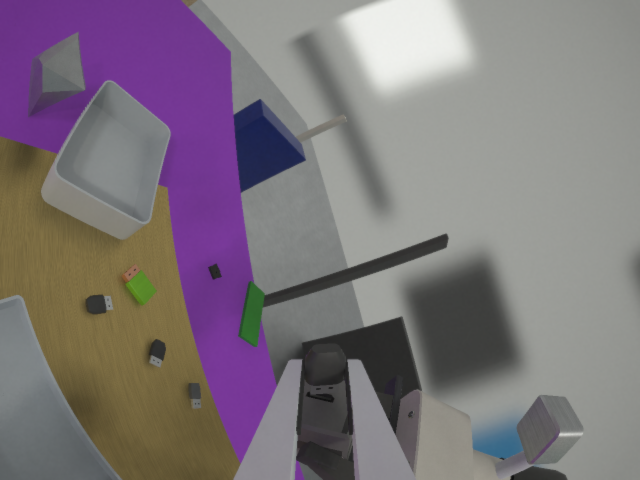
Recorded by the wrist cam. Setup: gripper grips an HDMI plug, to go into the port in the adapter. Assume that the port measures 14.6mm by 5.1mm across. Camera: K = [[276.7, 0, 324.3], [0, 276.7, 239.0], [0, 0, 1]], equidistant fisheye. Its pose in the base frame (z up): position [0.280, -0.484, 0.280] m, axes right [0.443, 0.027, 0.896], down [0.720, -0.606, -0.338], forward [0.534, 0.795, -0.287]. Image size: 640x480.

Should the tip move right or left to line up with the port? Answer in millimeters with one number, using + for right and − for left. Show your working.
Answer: Tip at (323, 390), port at (320, 396)
Gap along the axis ≈ 4.1 mm
Pushed straight in, it lands at (323, 395)
Its miss has a component of 3.2 px right
Scale that way ≈ 1.95 px/mm
Offset = 3.2 / 1.95 = 1.6 mm
Final answer: -1.6
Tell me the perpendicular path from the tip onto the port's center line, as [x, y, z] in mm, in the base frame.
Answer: [-0.8, -0.4, -1.4]
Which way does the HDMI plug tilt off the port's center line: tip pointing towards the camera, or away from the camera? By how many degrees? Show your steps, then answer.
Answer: Tip at (323, 390)
20 mm back along its center line: (325, 362)
If it were straight, that would be at (323, 364)
The difference has a component of 1.4 px away from the camera
At about 1.49 px/mm, that's 1.4 / 1.49 = 0.9 mm
Its tail end leans asin(0.9 / 20) = 3° that way, so its tip points towards the camera
Final answer: Towards, 3 deg
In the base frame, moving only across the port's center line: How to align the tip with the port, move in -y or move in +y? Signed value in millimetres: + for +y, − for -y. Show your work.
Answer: Move right ≈ -1.7 mm, along [0.45, 0.04, 0.89]
Move away from the camera ≈ -0.4 mm, along [0.26, 0.95, -0.17]
y: -1.7 × 0.04 + -0.4 × 0.95 = -0.4 mm
Final answer: -0.4
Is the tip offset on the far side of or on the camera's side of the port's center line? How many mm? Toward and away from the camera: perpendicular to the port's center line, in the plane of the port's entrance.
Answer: Far side, 0.4 mm
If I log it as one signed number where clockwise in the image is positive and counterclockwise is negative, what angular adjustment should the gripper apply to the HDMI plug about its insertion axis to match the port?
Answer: 25°
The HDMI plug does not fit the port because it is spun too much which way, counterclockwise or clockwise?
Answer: counterclockwise
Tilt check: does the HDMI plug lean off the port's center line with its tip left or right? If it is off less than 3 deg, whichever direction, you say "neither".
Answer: neither
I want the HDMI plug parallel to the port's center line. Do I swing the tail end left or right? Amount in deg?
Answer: Left, 2 deg
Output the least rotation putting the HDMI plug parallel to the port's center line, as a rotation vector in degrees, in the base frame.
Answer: [1, -2, 3]
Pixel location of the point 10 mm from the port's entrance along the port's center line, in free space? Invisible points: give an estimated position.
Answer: (320, 384)
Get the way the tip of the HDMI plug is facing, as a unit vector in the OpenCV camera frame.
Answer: [-0.04, 0.96, 0.29]
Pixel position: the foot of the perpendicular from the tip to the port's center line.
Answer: (320, 391)
